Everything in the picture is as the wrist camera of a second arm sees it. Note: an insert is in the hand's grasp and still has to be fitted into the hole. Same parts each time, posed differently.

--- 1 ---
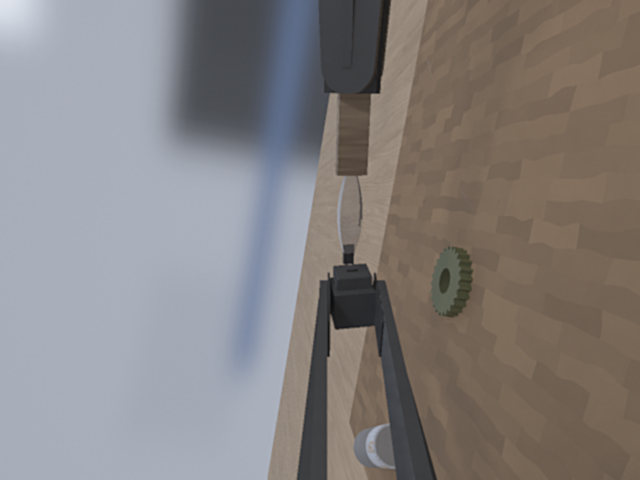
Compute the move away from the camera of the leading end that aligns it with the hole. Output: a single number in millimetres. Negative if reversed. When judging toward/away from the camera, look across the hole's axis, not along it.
6
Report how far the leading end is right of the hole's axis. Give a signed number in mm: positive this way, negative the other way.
-2
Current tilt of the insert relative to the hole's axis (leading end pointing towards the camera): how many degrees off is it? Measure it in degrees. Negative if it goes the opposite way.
7
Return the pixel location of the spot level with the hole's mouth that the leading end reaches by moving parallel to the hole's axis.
(347, 277)
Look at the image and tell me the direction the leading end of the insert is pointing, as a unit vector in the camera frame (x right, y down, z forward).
[-0.02, 0.94, 0.35]

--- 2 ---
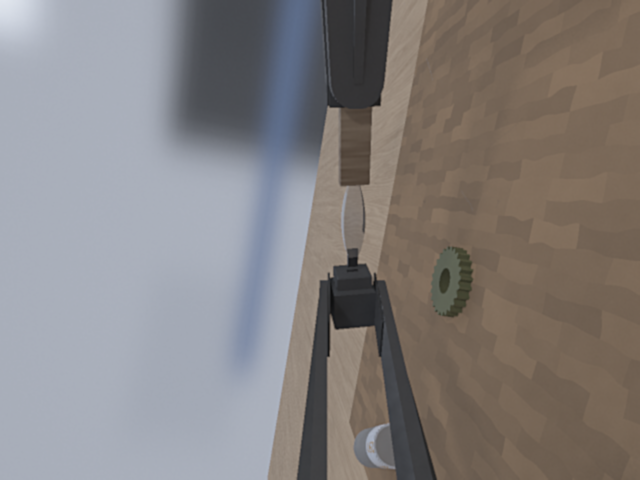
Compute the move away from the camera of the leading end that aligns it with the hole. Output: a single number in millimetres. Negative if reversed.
0
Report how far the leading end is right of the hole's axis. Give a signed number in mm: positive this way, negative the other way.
0
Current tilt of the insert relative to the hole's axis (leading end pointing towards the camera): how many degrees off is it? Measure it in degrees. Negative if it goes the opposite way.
0
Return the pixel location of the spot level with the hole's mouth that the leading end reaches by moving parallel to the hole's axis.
(352, 270)
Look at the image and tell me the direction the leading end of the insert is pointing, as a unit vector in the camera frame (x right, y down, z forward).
[0.01, 0.89, 0.46]

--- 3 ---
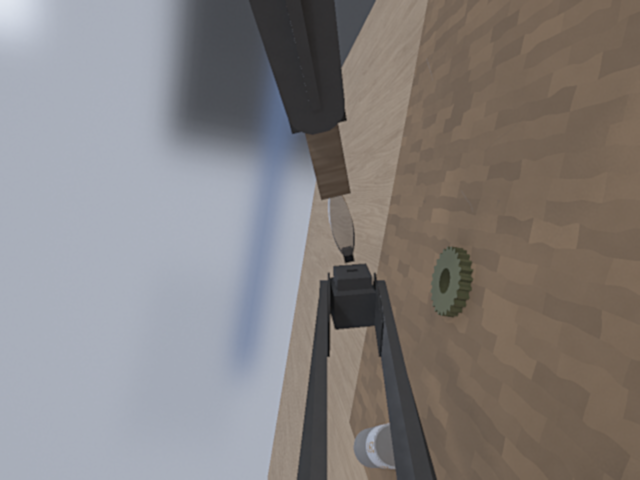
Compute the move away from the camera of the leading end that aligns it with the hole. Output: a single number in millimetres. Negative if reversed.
-3
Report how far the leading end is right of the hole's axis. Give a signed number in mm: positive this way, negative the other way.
-1
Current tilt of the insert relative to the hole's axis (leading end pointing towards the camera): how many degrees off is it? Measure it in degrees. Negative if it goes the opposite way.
-17
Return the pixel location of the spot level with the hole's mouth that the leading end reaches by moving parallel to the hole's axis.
(349, 266)
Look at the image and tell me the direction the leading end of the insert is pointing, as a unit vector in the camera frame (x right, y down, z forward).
[0.18, 0.71, 0.68]

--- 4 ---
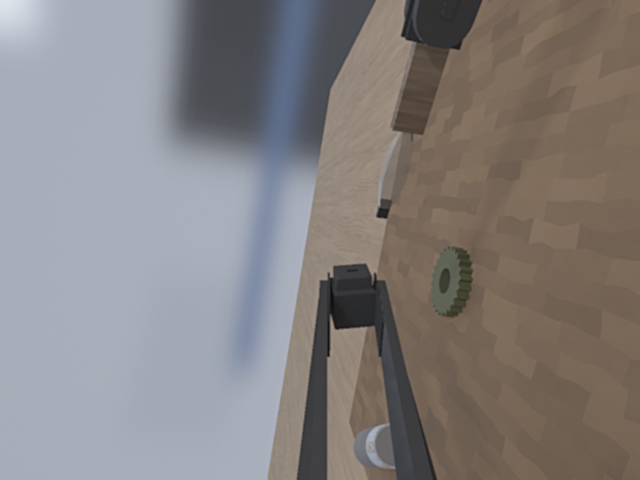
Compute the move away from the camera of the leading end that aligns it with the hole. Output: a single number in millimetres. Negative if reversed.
-2
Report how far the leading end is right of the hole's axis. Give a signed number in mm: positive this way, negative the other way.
11
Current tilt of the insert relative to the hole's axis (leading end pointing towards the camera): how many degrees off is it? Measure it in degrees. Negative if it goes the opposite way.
-6
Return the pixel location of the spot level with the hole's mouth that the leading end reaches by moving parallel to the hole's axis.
(378, 269)
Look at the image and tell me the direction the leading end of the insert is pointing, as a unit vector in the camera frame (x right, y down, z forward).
[-0.18, 0.81, 0.56]

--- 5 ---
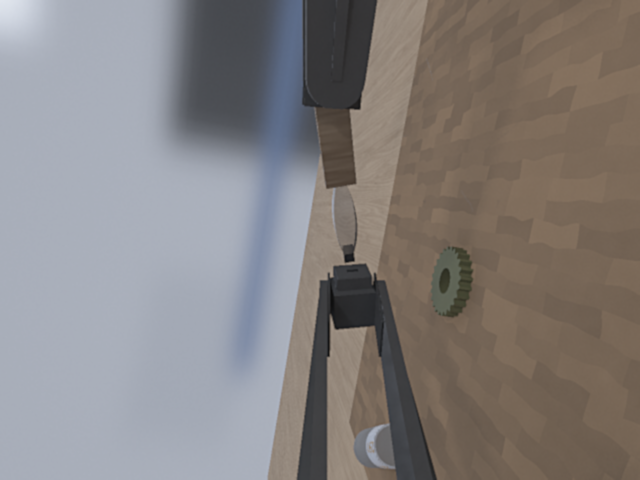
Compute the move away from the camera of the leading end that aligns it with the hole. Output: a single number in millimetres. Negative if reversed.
0
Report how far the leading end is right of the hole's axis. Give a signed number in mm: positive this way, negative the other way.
-1
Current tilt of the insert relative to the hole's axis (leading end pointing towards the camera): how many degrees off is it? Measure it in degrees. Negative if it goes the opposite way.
-9
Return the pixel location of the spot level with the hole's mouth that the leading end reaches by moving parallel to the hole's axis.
(349, 270)
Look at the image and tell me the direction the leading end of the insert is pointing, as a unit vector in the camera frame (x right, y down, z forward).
[0.12, 0.81, 0.58]

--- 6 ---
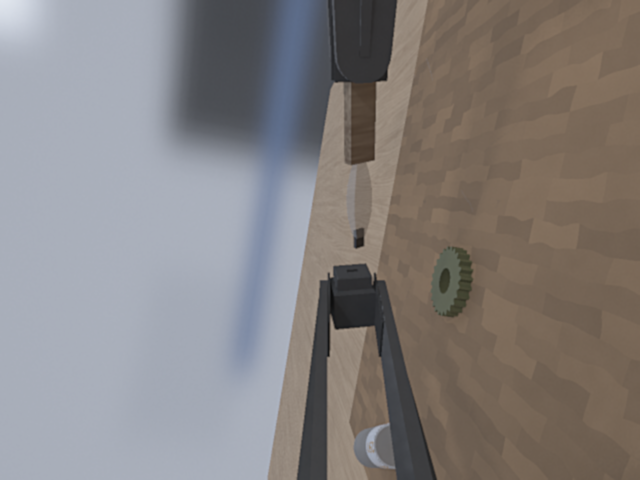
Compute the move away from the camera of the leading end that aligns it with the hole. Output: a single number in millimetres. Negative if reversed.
-2
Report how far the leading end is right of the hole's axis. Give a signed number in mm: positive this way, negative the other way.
2
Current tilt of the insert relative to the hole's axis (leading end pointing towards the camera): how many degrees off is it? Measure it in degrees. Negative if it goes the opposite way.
0
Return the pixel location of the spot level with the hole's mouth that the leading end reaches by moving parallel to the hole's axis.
(358, 268)
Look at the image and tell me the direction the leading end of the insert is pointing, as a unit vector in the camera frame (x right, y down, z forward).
[0.03, 0.89, 0.45]

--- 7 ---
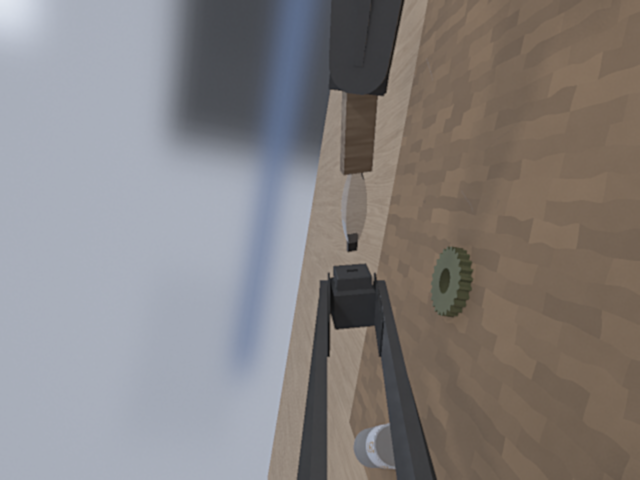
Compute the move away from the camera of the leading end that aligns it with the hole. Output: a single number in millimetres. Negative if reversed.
-2
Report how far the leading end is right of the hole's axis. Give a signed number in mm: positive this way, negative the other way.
0
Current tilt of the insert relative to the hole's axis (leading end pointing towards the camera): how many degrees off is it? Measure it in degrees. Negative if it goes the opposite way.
-8
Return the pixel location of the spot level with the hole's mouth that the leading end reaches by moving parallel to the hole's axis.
(351, 268)
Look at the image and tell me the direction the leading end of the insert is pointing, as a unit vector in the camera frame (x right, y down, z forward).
[-0.01, 0.82, 0.58]

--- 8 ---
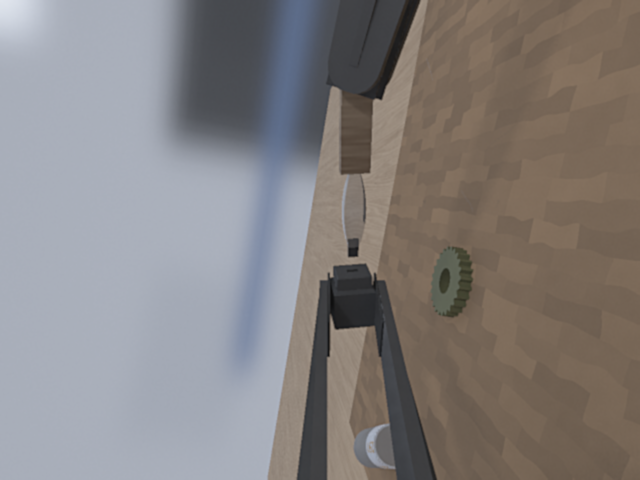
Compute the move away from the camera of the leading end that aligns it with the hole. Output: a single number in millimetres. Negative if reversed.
0
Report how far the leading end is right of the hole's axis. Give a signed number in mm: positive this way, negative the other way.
0
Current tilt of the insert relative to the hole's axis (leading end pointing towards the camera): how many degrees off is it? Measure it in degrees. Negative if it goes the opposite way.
0
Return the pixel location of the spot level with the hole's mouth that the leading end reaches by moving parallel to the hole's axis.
(352, 270)
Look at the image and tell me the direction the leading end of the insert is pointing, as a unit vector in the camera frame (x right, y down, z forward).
[0.01, 0.89, 0.45]
